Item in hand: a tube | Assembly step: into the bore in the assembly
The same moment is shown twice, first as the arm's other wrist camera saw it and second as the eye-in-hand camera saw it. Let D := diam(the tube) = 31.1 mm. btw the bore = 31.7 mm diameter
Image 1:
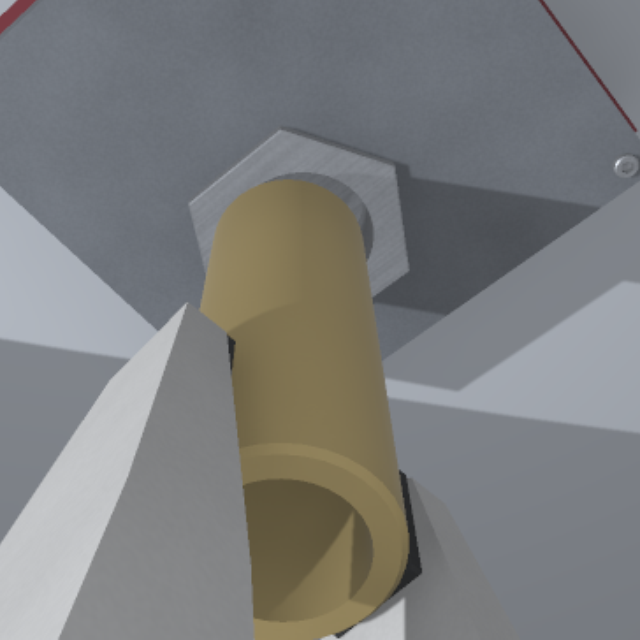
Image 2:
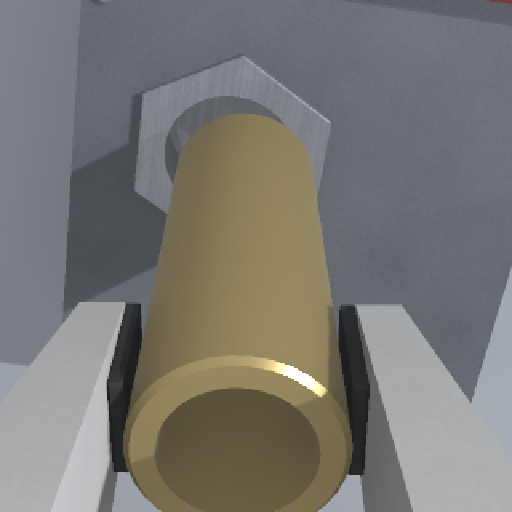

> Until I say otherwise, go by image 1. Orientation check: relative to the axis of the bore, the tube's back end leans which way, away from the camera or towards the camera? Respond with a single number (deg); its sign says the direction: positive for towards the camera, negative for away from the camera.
3
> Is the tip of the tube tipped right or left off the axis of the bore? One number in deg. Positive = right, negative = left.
3
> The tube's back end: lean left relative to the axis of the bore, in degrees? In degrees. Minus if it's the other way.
3
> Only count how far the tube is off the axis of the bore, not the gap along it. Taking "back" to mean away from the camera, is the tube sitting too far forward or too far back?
too far forward
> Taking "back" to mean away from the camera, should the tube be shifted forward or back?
back
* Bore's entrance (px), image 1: (301, 238)
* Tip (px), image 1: (288, 249)
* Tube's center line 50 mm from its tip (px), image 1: (285, 384)
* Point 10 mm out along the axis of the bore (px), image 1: (304, 261)
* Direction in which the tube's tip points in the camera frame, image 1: [0.02, -0.39, 0.92]
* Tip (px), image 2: (244, 177)
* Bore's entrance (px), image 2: (229, 158)
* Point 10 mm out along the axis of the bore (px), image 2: (225, 175)
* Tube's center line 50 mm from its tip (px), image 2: (241, 300)
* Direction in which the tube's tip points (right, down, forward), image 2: [0.02, -0.39, 0.92]
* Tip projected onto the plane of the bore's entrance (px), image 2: (248, 158)
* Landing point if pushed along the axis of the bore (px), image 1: (286, 227)
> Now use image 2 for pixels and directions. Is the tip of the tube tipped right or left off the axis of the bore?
Left
